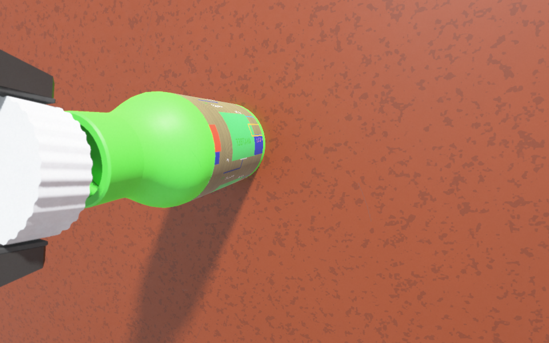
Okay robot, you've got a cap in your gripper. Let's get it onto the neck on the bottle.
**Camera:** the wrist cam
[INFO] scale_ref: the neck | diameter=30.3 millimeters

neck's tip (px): (72, 161)
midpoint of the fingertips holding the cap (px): (40, 171)
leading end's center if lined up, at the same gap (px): (44, 164)
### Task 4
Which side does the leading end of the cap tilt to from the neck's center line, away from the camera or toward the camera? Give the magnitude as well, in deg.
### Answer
1° away
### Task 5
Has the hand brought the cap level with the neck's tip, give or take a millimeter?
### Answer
no
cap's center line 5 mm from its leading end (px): (23, 170)
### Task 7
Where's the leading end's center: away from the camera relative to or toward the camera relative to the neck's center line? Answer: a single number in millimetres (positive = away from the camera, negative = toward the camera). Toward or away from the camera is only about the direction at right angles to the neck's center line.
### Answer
0
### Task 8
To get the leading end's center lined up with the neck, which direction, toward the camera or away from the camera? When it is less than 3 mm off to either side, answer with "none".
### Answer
none
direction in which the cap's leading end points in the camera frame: [0.32, 0.02, 0.95]
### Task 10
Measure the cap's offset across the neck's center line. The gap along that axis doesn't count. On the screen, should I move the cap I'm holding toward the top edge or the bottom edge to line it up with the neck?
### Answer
top
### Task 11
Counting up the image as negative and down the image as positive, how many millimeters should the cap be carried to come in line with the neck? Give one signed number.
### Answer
-2 mm
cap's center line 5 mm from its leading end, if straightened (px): (24, 174)
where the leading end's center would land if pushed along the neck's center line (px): (72, 167)
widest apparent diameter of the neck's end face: 96 px
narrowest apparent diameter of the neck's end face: 65 px
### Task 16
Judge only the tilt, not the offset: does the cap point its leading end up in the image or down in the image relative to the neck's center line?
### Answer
down
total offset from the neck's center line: 2 mm
